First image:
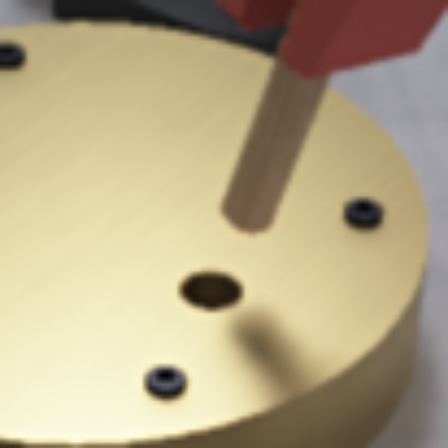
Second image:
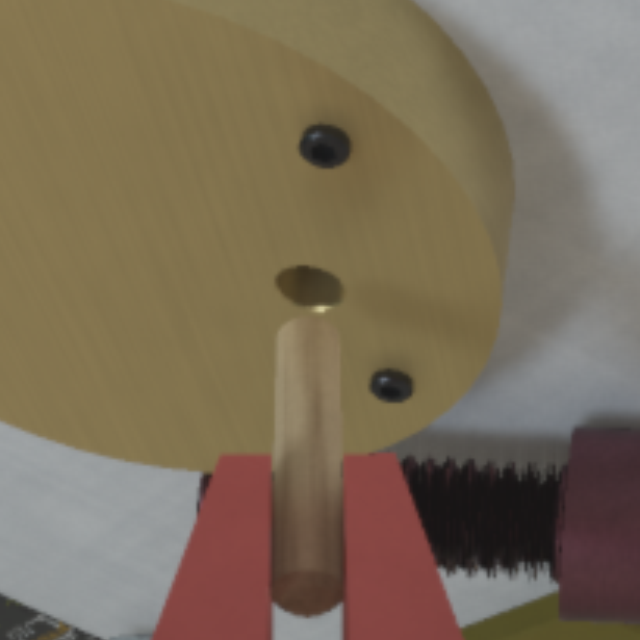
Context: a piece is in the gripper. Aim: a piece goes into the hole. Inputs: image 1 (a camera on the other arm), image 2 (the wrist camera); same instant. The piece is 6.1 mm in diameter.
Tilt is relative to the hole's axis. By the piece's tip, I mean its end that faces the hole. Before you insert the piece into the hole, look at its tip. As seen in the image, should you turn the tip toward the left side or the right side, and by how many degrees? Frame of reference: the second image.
The right side, 8 degrees
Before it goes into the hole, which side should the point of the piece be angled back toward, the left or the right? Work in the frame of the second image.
It should be angled back toward the right.
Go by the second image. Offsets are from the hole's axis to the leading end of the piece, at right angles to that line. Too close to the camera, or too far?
Too close.
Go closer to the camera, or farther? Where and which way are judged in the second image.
Farther.
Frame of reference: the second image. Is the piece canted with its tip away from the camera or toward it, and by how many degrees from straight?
Tip away from the camera, 15°
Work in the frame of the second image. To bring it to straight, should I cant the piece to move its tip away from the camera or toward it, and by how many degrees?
Tip toward the camera, 15°
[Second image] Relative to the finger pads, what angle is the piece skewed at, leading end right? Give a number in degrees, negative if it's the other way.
0
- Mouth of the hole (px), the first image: [211, 290]
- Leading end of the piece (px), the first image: [243, 221]
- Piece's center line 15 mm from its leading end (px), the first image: [288, 105]
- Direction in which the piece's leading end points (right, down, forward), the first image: [-0.32, 0.66, 0.67]
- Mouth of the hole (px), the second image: [309, 288]
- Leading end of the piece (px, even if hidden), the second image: [307, 334]
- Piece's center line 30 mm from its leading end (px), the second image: [307, 566]
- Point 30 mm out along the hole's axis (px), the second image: [251, 542]
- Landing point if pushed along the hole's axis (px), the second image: [322, 269]
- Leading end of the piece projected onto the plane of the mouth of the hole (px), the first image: [241, 283]
